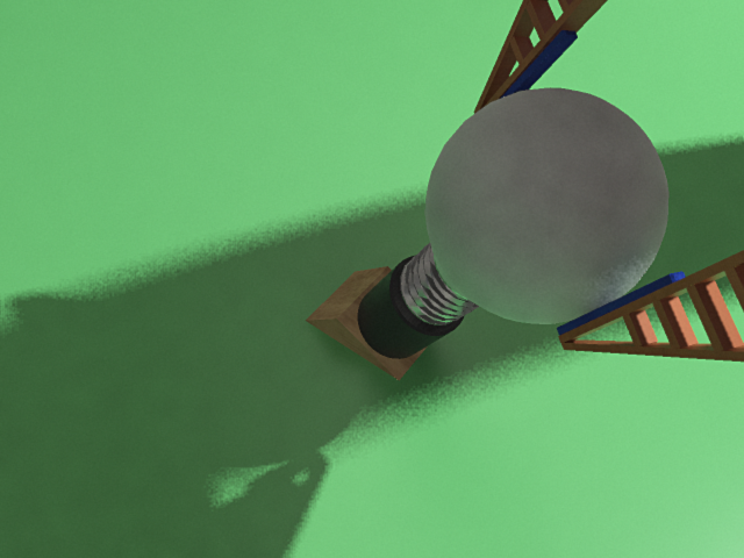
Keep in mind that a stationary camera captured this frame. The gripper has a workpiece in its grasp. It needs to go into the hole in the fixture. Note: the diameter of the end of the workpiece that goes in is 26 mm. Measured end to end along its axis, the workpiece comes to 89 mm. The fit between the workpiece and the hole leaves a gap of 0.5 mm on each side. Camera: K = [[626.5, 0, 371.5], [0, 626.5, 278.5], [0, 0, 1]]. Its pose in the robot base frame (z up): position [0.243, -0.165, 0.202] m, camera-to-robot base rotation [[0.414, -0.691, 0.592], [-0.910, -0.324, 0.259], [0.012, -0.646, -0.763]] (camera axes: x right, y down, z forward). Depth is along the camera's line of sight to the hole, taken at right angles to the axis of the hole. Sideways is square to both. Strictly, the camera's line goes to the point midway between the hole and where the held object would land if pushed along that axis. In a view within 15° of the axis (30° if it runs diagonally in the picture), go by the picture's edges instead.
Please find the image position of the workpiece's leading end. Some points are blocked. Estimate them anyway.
[433, 290]
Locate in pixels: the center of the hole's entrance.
[429, 294]
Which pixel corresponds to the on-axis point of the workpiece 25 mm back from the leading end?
[470, 261]
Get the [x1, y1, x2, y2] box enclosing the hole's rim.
[393, 258, 463, 331]
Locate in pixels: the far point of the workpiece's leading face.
[455, 273]
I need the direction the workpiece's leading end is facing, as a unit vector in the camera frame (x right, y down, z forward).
[-0.38, 0.37, 0.85]
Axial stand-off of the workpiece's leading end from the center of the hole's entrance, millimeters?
4 mm
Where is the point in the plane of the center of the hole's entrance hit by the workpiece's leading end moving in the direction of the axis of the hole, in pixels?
[427, 294]
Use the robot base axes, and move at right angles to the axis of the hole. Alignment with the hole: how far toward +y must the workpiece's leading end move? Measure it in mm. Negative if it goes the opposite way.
0
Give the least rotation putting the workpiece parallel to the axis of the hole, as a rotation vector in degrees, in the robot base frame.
[0, 0, 0]
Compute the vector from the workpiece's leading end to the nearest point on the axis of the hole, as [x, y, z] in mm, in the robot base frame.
[0.3, -0.3, -0.1]
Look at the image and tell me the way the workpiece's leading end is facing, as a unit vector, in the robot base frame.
[0.09, 0.45, -0.89]
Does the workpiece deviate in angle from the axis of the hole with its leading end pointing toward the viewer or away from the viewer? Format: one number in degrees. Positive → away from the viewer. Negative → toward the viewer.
0
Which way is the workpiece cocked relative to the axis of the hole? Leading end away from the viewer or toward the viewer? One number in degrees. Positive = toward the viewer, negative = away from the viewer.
0
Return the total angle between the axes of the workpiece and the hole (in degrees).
0°
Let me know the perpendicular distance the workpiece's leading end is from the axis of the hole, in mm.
0 mm
